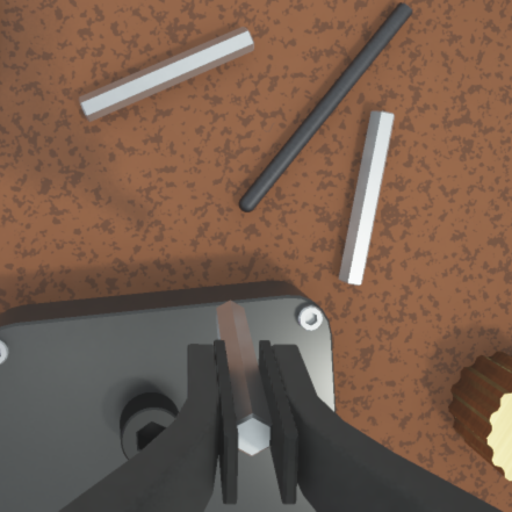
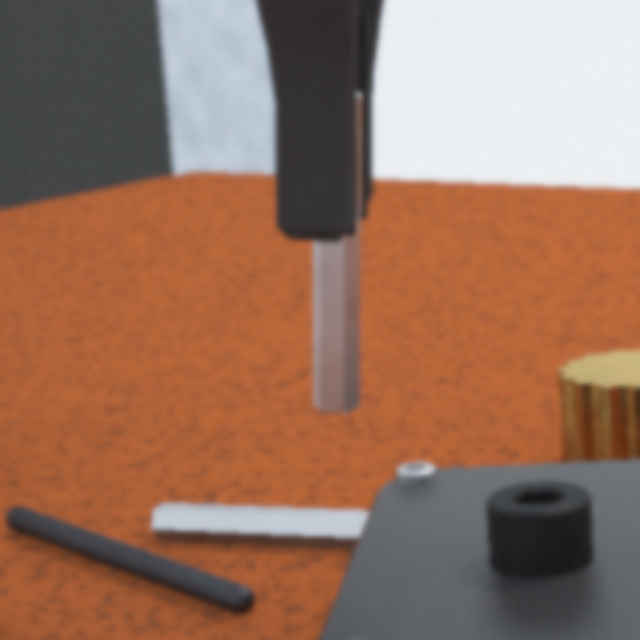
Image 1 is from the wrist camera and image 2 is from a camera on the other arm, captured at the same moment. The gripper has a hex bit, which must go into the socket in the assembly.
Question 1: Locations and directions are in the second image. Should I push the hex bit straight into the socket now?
Not yet. Swing the hex bit's rear end 4.5° left and 7.7° away from the camera, pivoting on its leading end. Twist it 4.1° counterclockwise, as seen from its rear end. Shift the hex bit 26 mm right and 20 mm towards the camera. Then guide it straight in.
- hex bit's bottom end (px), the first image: x=229, y=314
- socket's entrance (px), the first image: x=152, y=439
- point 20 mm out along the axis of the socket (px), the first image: x=160, y=489
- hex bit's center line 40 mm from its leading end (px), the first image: x=249, y=420
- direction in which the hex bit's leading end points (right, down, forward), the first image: [-0.01, -0.15, 0.99]
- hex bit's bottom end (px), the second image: x=336, y=407
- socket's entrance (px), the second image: x=538, y=496
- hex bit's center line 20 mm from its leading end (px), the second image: x=336, y=269
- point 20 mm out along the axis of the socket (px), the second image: x=530, y=345
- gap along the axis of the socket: 9 mm
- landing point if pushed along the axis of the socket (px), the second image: x=340, y=467
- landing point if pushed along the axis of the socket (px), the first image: x=222, y=303

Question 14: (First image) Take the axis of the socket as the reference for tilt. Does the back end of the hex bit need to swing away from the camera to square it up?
No

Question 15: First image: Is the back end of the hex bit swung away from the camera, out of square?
Yes
